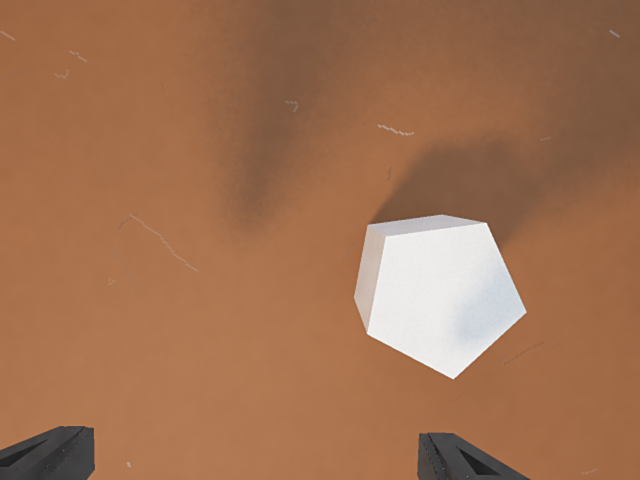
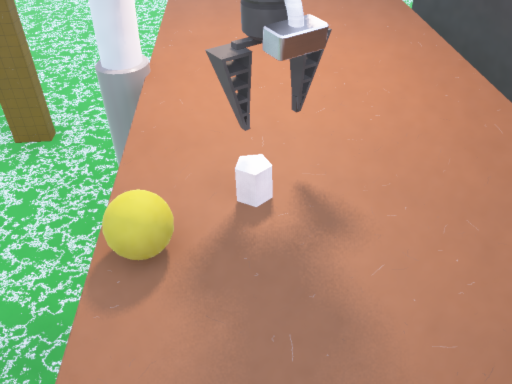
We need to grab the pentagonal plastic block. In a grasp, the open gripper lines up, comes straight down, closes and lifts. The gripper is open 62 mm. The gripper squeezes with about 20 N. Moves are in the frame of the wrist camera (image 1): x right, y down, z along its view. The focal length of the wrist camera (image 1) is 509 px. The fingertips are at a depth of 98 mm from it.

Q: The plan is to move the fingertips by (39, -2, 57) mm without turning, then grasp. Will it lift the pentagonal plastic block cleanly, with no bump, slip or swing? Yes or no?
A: No
